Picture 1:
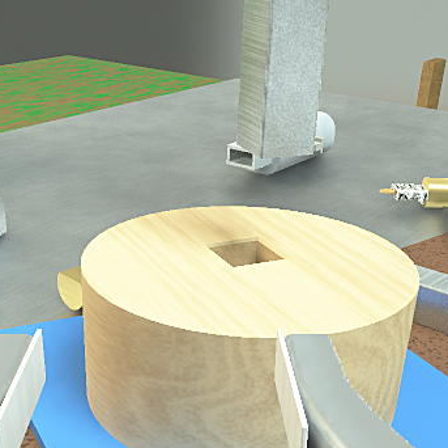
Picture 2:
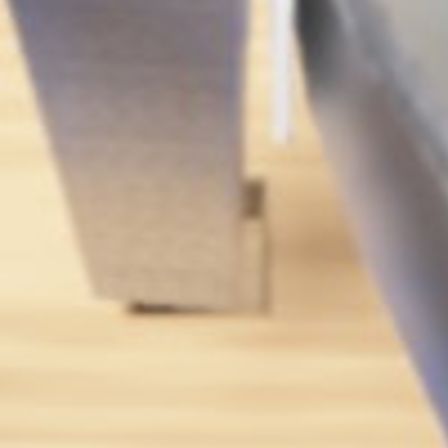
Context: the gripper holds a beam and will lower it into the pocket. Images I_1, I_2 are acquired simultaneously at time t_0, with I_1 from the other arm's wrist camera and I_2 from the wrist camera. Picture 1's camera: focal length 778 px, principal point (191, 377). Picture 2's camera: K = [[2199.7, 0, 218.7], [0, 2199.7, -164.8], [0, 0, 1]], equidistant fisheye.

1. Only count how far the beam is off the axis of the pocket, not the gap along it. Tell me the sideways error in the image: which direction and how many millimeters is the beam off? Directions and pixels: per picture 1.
Right, 5.2 mm

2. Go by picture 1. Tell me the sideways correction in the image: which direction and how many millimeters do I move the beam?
Left, 5.2 mm
